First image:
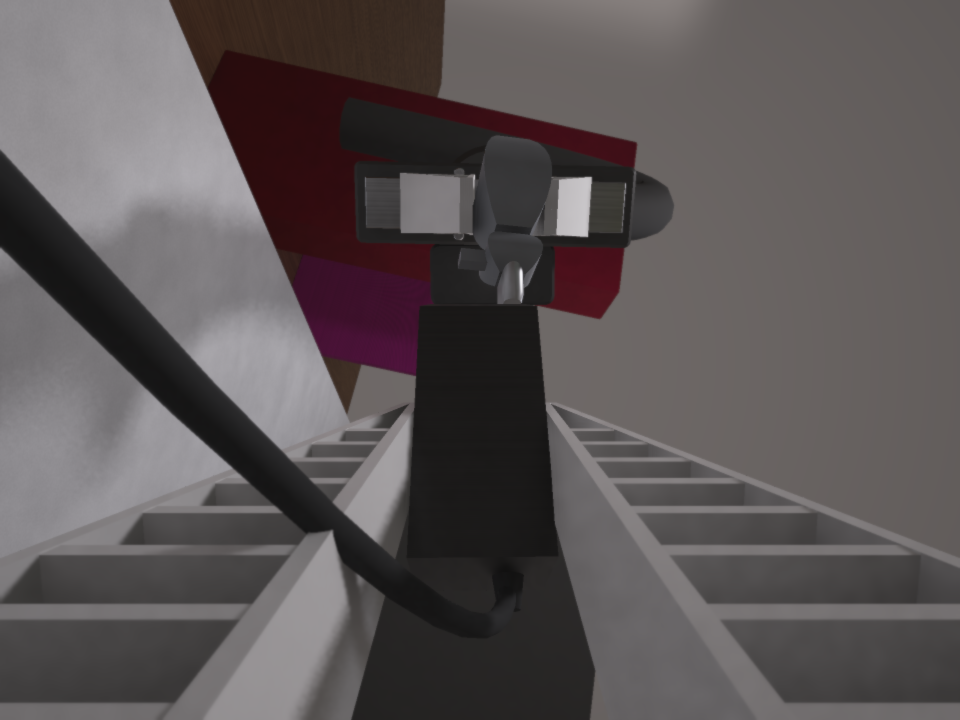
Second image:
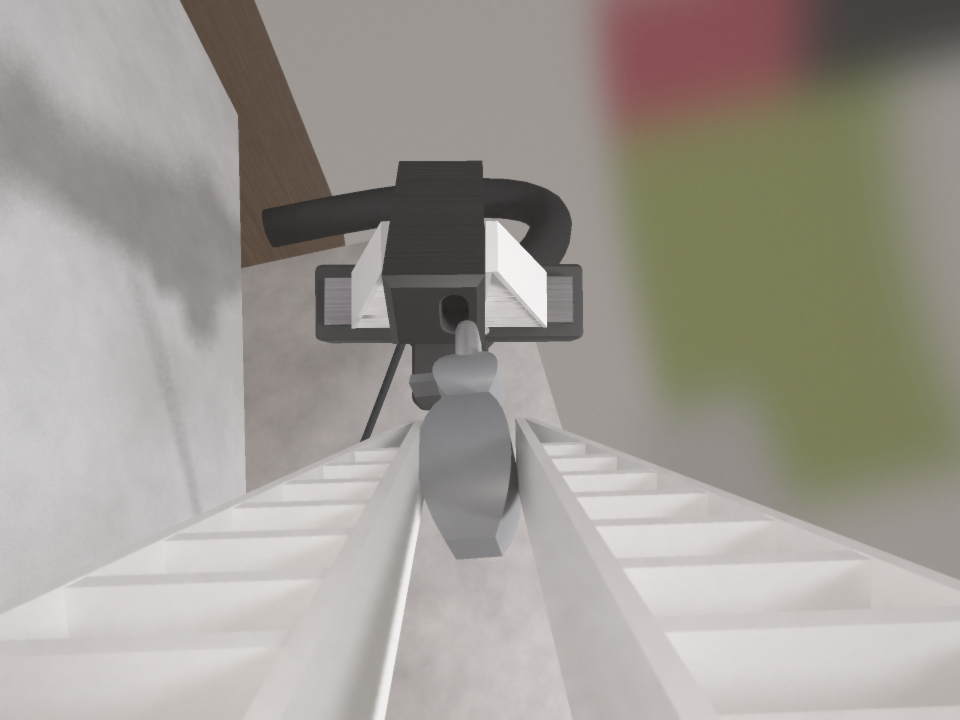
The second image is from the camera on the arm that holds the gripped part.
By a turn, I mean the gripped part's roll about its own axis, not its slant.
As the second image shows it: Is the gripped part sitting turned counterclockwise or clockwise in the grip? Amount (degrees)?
Counterclockwise, 7.7°
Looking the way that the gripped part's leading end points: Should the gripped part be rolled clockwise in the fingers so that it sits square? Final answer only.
Yes
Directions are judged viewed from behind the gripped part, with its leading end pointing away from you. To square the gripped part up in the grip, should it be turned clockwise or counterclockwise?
Clockwise
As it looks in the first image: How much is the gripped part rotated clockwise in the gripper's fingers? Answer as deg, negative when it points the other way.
7.7
